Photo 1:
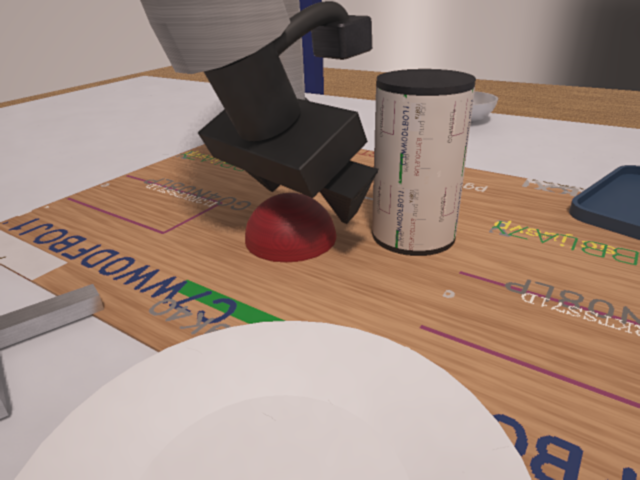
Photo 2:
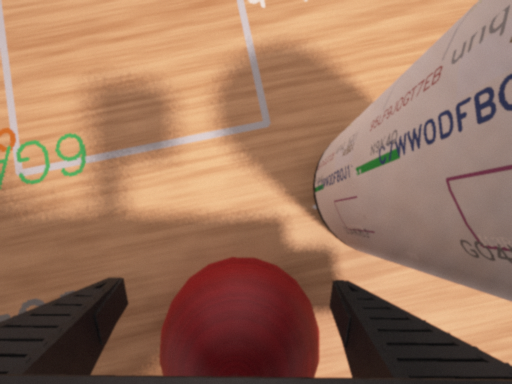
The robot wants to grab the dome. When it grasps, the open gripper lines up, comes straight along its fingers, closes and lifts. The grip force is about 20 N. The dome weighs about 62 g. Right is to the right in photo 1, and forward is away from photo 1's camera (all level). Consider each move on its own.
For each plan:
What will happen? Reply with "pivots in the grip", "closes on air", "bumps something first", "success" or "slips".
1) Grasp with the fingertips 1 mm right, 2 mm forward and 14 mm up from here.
closes on air
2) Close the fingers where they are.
slips
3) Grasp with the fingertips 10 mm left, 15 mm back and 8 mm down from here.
success
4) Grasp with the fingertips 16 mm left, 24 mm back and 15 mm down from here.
success
